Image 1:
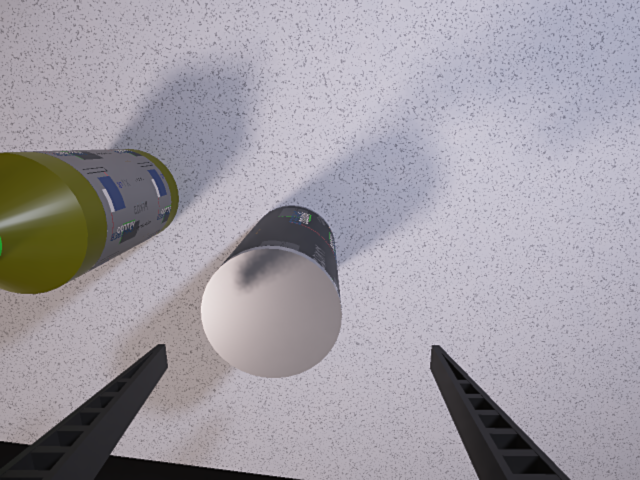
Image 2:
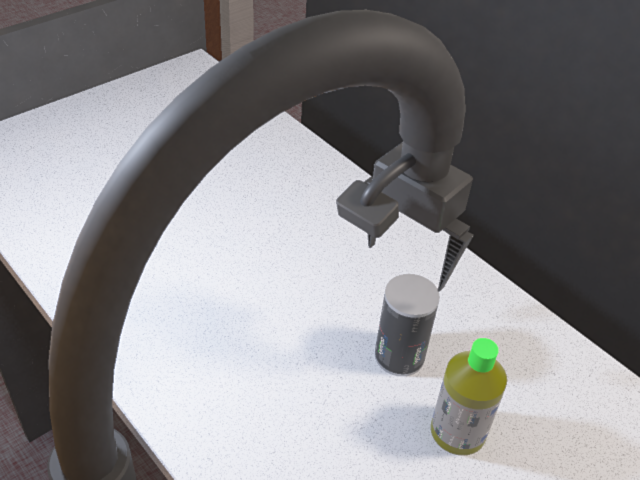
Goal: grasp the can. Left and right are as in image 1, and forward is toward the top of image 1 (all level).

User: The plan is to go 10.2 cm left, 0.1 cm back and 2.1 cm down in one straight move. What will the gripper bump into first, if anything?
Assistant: Nothing
